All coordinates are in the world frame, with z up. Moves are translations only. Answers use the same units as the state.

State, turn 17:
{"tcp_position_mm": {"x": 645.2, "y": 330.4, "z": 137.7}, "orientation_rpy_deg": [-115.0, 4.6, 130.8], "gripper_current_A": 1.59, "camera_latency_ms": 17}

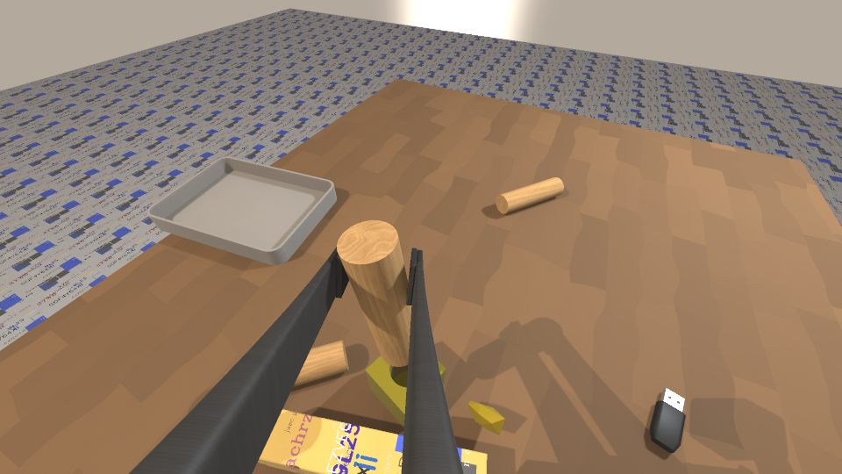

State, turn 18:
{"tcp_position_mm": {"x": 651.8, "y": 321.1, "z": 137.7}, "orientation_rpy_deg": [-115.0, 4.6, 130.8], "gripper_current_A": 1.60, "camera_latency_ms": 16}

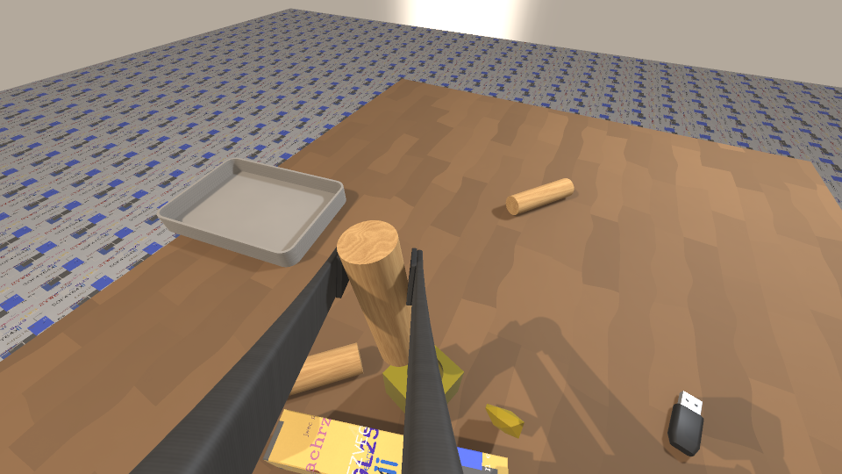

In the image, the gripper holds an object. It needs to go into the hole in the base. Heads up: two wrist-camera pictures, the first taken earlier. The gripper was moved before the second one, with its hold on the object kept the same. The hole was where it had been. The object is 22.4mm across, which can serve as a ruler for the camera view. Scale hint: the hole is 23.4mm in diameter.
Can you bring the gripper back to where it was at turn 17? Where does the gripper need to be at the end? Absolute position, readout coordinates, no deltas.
{"x": 645.2, "y": 330.4, "z": 137.7}
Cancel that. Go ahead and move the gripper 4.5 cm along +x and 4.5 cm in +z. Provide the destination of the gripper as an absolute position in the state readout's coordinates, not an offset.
{"x": 696.8, "y": 321.1, "z": 182.7}
